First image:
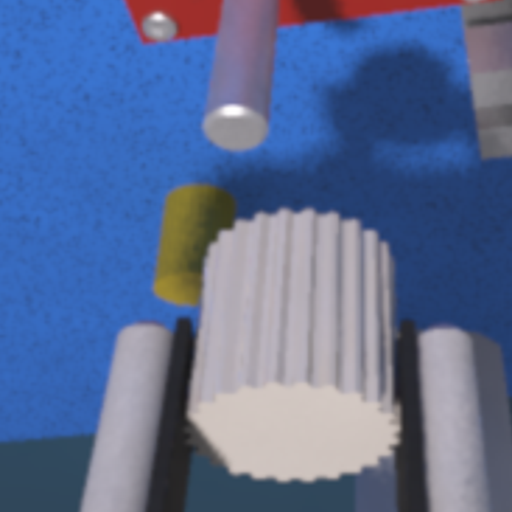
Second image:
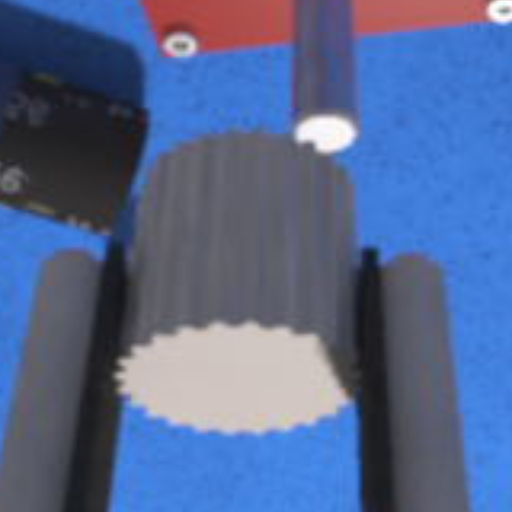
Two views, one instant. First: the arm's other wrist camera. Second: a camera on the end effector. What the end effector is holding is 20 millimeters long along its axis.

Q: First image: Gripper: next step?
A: Move the gripped dial 9 mm to the left and 8 mm nearer to the camera. Then push it straight on.

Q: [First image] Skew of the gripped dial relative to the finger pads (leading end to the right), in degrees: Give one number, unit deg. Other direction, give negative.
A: 0.0
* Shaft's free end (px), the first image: (235, 132)
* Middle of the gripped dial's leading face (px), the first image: (300, 265)
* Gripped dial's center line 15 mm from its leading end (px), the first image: (294, 389)
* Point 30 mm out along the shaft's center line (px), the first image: (205, 364)
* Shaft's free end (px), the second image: (325, 134)
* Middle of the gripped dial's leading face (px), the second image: (248, 191)
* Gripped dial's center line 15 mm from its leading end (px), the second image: (241, 330)
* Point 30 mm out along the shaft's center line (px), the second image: (330, 389)
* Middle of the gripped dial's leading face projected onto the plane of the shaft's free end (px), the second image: (253, 90)
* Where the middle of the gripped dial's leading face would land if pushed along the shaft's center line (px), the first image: (304, 176)
